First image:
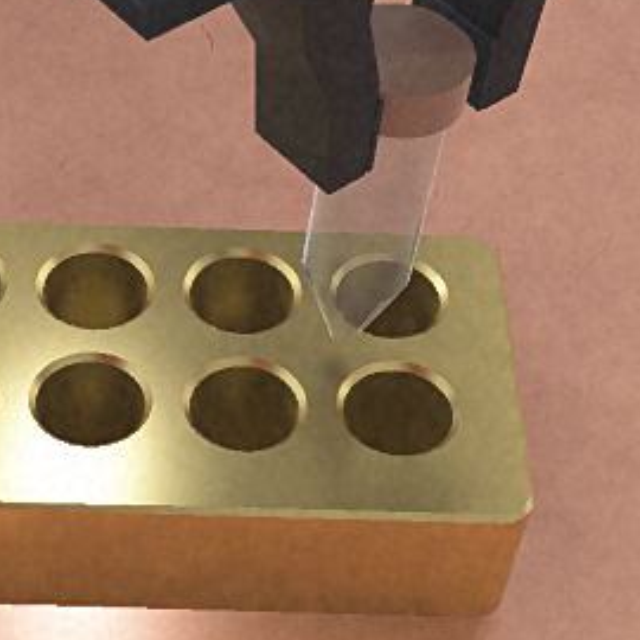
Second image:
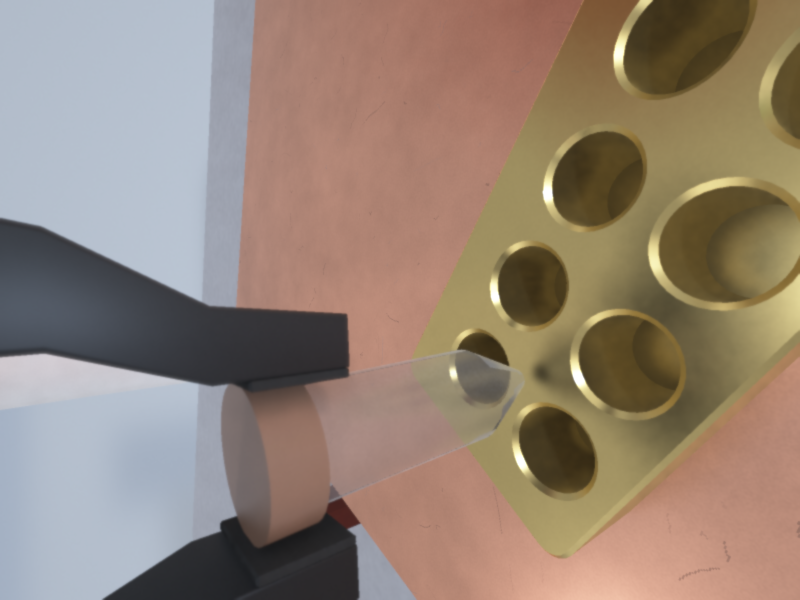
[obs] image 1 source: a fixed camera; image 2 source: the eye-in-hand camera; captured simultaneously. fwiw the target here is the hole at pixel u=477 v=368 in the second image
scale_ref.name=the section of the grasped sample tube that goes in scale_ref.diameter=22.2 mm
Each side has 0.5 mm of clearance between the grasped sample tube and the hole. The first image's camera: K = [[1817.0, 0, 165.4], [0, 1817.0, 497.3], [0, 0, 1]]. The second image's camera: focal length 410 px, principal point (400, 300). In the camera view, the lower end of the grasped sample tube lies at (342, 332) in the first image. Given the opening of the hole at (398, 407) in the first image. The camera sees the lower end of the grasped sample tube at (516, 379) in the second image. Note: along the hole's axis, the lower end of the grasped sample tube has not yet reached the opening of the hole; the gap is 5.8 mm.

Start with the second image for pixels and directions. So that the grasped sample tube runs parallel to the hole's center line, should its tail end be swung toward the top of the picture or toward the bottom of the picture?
Up
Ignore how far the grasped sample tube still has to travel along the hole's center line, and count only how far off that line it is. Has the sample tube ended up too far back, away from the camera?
No
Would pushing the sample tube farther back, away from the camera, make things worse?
No
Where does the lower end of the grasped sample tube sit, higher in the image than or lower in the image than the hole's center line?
Lower
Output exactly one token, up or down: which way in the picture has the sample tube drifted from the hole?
down
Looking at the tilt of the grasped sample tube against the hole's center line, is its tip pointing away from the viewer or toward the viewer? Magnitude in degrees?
Toward, 1°
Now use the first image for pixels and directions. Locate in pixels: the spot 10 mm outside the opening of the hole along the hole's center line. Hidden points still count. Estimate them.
(405, 376)
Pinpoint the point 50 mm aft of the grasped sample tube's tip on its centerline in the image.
(380, 152)
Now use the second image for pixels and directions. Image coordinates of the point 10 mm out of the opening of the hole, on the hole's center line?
(455, 372)
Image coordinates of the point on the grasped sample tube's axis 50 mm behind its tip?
(364, 424)
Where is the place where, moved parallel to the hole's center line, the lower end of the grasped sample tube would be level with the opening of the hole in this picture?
(528, 376)
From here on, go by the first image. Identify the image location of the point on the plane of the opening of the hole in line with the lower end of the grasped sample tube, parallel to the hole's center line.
(339, 350)
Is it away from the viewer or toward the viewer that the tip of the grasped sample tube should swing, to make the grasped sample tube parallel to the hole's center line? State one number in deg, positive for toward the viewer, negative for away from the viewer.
-2
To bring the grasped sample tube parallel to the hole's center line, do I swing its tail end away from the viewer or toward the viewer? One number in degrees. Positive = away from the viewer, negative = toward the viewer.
-2
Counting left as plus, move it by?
-14.6 mm
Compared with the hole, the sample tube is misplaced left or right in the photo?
Left
